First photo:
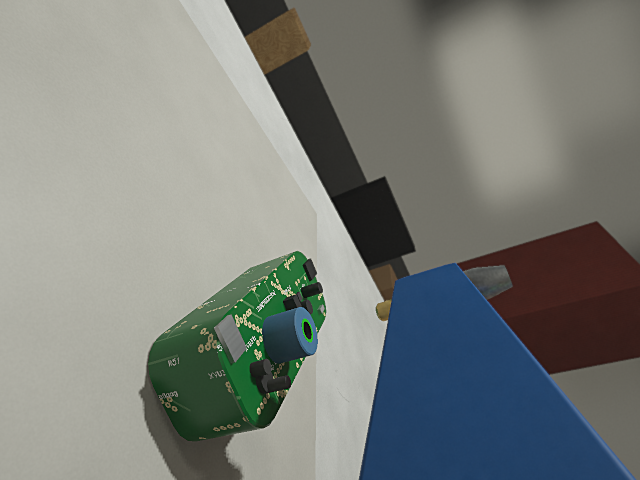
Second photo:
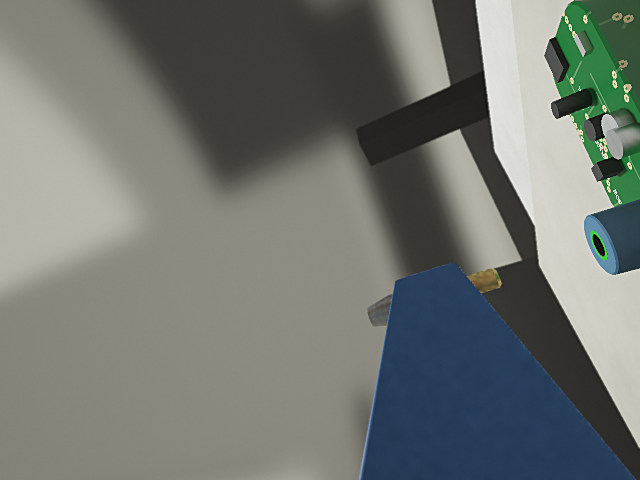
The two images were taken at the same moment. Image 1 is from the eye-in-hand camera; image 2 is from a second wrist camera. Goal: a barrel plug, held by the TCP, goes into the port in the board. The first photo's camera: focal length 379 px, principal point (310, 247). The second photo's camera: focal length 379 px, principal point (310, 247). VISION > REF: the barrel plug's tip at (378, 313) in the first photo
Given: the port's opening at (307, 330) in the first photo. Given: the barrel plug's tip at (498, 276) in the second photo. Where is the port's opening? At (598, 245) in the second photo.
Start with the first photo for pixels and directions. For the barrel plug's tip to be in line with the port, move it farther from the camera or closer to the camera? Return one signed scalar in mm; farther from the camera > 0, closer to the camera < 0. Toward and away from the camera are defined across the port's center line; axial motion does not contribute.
0.6

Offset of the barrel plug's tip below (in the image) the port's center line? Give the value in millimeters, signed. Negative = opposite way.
0.7

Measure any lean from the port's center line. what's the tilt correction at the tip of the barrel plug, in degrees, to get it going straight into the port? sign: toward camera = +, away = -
+2.2°

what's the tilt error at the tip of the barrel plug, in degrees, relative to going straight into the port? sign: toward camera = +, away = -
-2.2°
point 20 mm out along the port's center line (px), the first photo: (366, 313)
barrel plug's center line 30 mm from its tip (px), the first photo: (483, 283)
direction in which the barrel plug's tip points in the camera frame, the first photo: [-0.87, 0.33, 0.36]
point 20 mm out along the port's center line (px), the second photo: (511, 269)
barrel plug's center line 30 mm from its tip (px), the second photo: (391, 310)
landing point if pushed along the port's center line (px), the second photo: (600, 248)
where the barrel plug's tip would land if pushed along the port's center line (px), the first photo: (307, 332)

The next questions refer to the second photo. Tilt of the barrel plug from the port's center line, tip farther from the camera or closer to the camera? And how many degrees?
closer, 1.1 deg
